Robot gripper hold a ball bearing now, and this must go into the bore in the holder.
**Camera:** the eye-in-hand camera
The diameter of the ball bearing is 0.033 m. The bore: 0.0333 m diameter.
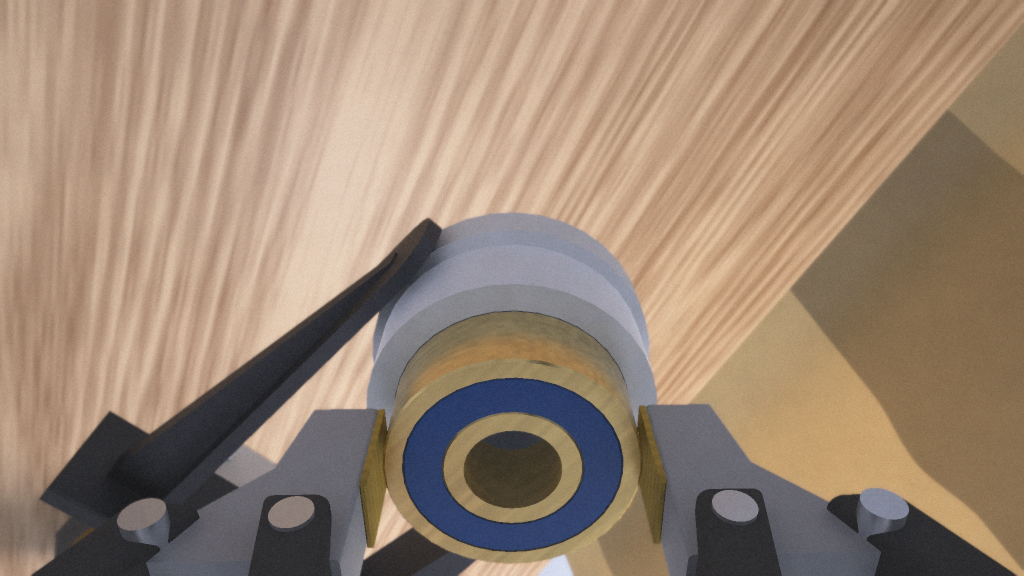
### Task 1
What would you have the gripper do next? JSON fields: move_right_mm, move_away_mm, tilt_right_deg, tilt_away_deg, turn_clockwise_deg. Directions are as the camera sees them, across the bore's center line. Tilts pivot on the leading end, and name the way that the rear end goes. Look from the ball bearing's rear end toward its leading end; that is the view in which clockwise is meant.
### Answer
{"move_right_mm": 0.0, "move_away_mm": 0.1, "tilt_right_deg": 0, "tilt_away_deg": 0, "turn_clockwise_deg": 0}

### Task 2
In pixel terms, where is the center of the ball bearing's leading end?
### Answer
(511, 414)

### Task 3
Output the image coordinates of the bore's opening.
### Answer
(511, 414)

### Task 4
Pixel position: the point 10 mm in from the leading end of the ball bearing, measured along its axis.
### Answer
(512, 460)

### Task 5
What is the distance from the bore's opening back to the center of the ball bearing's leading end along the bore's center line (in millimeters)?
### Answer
0.2 mm

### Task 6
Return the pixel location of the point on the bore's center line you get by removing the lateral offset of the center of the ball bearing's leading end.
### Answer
(511, 414)

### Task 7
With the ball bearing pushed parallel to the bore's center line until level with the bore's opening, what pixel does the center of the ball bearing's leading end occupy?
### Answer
(511, 413)
